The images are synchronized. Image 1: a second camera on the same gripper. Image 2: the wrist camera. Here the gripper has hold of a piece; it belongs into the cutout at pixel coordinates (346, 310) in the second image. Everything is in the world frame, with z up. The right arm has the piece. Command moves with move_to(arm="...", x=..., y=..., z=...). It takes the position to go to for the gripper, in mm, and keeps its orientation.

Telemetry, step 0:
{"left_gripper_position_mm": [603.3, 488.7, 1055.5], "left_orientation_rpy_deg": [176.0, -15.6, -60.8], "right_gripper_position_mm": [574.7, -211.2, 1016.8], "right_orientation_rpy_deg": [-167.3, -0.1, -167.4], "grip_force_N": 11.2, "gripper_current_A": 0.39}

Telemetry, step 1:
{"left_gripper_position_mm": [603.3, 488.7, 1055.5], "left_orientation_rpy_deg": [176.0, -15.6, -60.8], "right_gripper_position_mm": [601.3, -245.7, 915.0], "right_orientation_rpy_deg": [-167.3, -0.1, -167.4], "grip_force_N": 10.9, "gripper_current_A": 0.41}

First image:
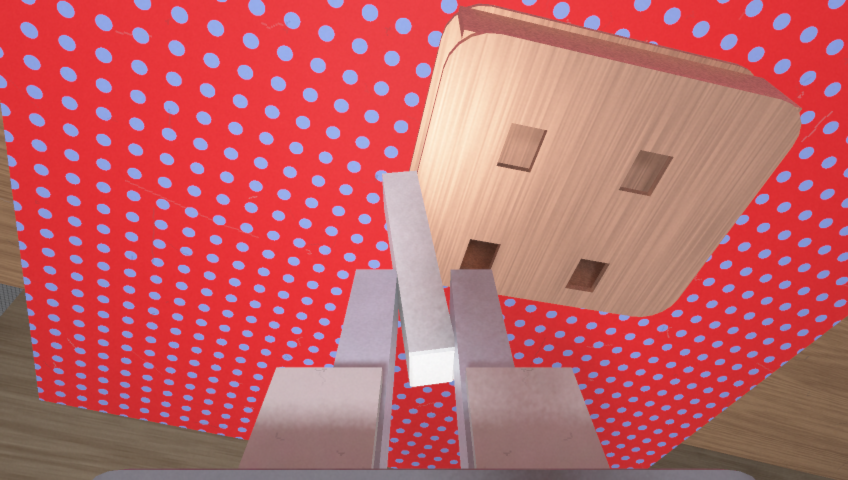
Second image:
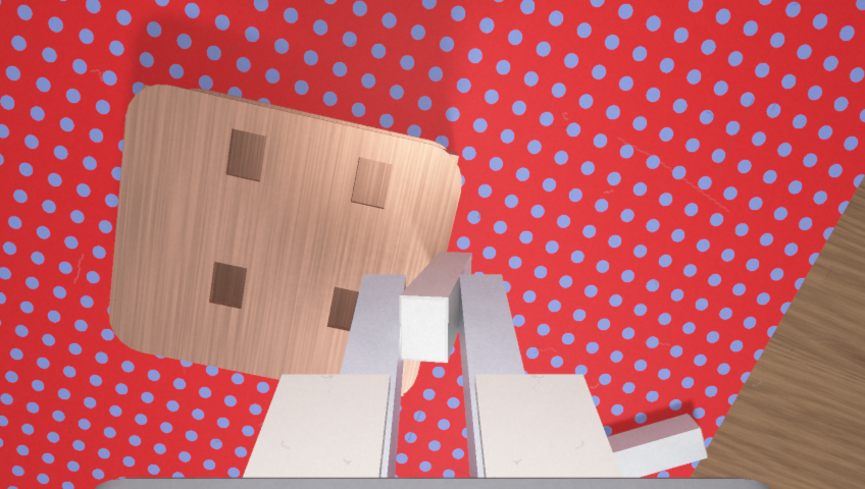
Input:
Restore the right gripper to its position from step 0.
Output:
move_to(arm="right", x=574.7, y=-211.2, z=1016.8)
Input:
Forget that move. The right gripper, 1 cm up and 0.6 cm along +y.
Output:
move_to(arm="right", x=601.3, y=-239.7, z=925.0)
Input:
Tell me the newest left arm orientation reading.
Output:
[176.0, -15.6, -60.8]
